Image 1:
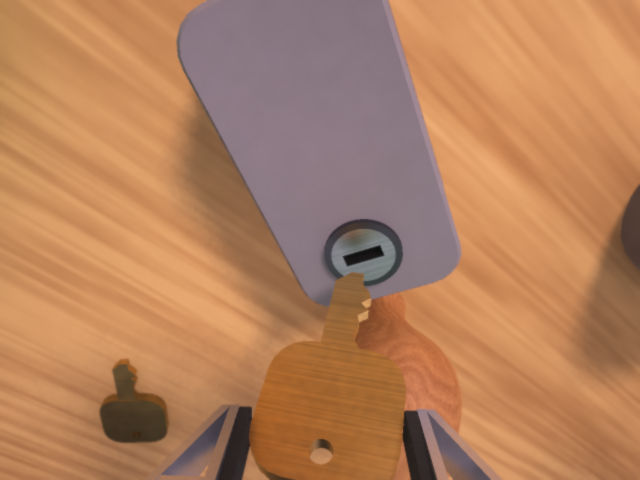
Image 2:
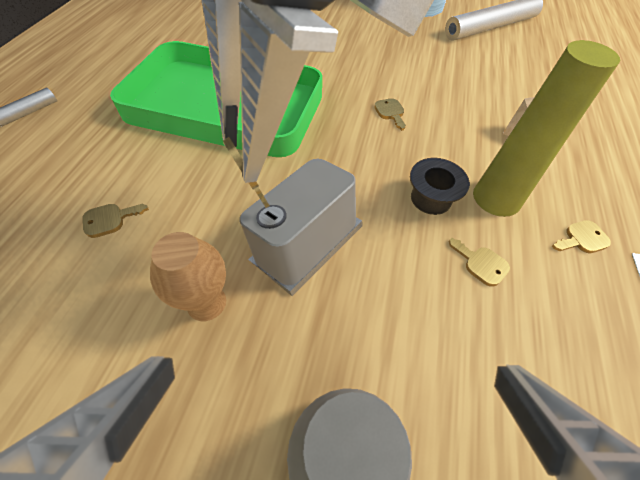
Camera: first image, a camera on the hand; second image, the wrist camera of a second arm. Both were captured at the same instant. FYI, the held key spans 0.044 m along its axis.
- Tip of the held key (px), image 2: [267, 205]

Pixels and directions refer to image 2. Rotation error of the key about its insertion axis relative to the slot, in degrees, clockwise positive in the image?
+22

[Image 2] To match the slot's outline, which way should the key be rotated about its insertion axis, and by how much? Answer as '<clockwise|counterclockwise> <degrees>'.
counterclockwise 22

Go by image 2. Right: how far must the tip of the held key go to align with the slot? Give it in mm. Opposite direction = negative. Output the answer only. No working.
1
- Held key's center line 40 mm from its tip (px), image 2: [232, 149]
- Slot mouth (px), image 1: [363, 255]
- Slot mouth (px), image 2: [271, 215]
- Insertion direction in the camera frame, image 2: [0.07, 0.63, 0.77]
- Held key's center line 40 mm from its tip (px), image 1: [319, 464]
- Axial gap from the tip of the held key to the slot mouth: 7 mm
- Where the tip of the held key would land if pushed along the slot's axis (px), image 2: [269, 214]

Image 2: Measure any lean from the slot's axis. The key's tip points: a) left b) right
b

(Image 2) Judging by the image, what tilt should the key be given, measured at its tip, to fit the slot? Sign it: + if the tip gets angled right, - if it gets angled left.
-13°
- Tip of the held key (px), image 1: [357, 276]

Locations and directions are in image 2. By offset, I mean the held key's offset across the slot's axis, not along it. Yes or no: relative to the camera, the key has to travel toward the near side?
Yes
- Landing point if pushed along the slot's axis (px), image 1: [357, 257]
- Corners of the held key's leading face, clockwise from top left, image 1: [352, 272], [364, 273], [363, 281], [351, 280]
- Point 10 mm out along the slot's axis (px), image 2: [267, 203]

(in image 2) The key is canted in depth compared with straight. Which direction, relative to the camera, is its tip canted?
Toward the camera

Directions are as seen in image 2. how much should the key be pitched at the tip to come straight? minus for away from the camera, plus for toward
-7°
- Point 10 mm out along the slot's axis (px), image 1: [364, 283]
